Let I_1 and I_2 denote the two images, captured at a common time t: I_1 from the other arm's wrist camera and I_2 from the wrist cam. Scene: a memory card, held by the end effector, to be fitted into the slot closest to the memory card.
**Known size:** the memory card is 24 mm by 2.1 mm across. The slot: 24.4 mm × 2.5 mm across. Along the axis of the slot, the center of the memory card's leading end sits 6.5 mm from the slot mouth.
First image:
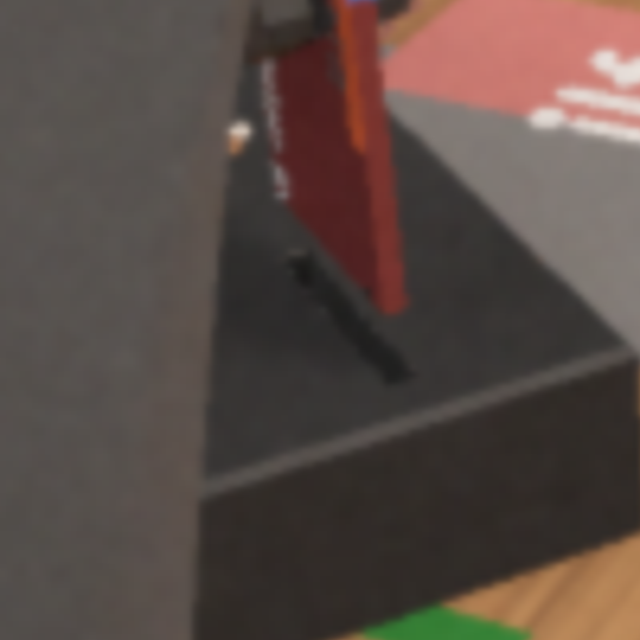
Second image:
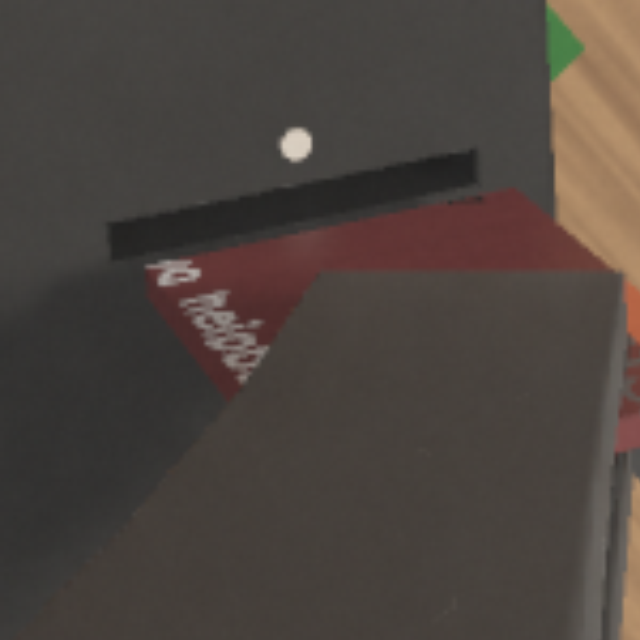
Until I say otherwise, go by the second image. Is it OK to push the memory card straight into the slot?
Yes. It's lined up and straight, so push it straight in.
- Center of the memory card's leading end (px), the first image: (339, 250)
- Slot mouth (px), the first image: (345, 314)
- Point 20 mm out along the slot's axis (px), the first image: (324, 113)
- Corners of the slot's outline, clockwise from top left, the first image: (281, 257), (306, 250), (415, 375), (388, 384)
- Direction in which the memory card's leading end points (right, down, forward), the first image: [0.07, 0.88, 0.47]
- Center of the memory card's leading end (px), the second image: (336, 239)
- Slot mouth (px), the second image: (300, 204)
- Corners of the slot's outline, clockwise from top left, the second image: (108, 225), (476, 150), (478, 185), (113, 262)
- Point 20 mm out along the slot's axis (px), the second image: (416, 320)
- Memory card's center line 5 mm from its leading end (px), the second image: (365, 268)
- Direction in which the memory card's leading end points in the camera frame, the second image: [-0.51, -0.33, 0.79]
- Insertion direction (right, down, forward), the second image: [-0.51, -0.33, 0.79]
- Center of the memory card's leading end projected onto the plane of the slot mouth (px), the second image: (301, 204)
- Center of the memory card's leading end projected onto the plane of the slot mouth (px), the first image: (346, 314)
